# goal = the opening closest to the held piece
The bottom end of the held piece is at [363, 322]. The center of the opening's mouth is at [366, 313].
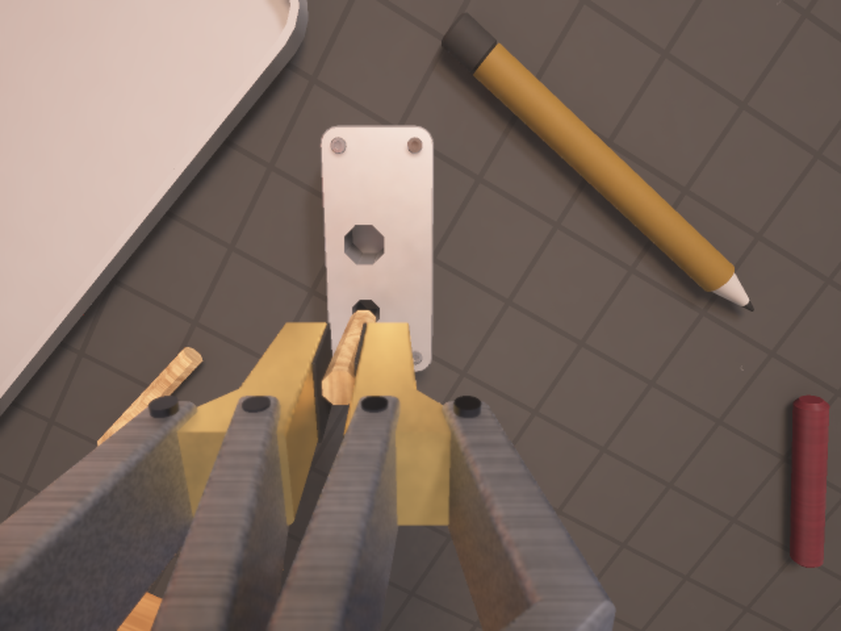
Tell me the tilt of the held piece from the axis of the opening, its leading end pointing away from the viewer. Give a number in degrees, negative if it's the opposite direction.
0
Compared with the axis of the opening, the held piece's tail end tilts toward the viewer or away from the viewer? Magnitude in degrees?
0 degrees
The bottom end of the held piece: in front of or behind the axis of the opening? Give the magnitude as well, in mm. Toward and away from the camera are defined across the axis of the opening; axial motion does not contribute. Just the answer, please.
0.2 mm in front
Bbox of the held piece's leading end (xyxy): [350, 309, 376, 334]
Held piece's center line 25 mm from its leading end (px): [353, 349]
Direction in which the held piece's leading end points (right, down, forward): [0.00, -0.26, 0.97]
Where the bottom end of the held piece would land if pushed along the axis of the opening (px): [366, 312]
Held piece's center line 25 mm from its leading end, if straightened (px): [353, 349]
